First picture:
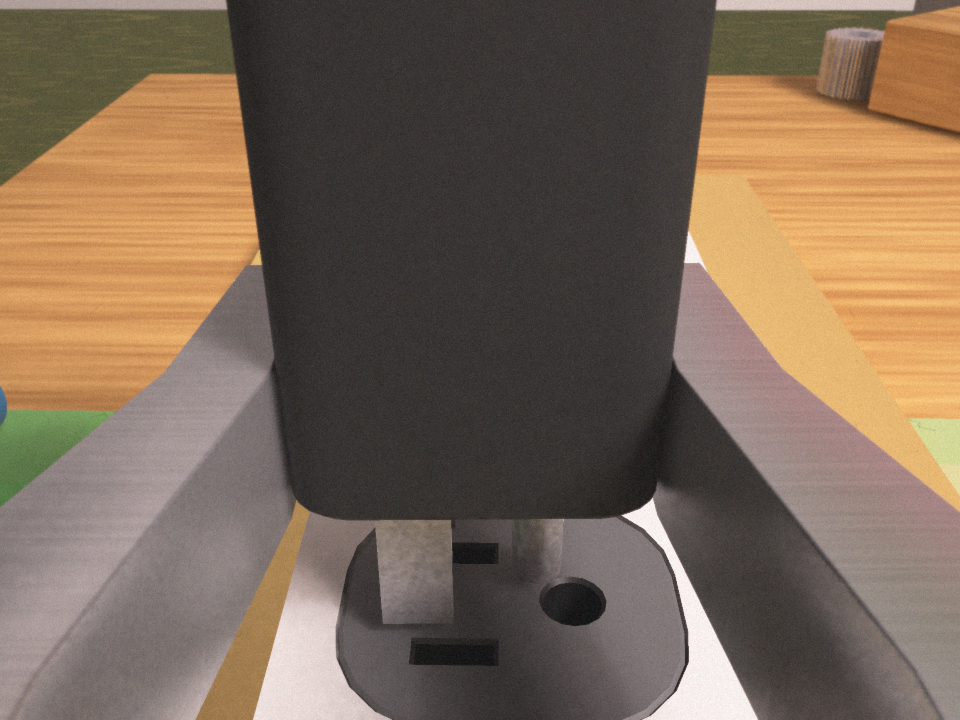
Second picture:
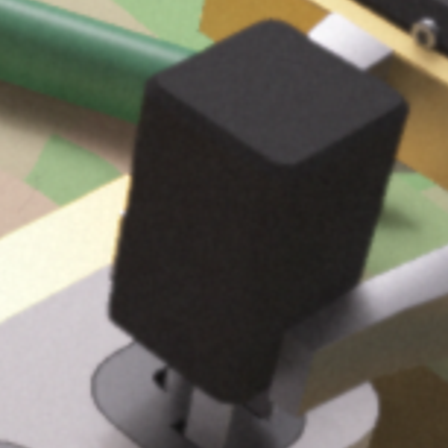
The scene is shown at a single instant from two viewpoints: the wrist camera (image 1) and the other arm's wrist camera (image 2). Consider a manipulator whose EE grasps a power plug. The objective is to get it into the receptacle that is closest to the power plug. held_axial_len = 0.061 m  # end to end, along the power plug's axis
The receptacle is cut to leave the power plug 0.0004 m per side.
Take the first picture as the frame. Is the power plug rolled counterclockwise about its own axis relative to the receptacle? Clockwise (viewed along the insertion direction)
Yes
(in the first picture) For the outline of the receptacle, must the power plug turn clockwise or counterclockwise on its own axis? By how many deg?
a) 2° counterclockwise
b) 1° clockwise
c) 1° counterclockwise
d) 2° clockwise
d
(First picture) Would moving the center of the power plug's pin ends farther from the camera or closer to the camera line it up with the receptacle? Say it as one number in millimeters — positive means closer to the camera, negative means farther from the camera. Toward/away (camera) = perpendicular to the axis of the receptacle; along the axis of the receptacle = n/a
2
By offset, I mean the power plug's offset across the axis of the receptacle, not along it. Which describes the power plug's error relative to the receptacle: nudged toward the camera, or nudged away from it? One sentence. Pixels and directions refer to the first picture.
It's nudged away from the camera.
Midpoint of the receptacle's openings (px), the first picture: (510, 599)
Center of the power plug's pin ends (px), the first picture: (475, 570)
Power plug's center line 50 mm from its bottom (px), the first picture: (472, 28)
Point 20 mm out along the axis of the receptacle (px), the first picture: (514, 427)
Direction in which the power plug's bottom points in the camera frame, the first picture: [0.00, 0.86, 0.51]
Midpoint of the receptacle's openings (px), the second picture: (198, 400)
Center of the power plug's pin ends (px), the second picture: (206, 410)
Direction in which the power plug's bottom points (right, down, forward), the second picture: [-0.07, 0.68, 0.73]
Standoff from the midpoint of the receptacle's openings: 2 mm
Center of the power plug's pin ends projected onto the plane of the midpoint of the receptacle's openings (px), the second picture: (204, 418)
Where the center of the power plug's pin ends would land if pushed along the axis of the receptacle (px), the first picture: (475, 582)
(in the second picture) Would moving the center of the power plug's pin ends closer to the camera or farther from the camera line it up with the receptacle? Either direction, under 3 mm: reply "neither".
Farther
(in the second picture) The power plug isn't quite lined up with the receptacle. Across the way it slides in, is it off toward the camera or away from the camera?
toward
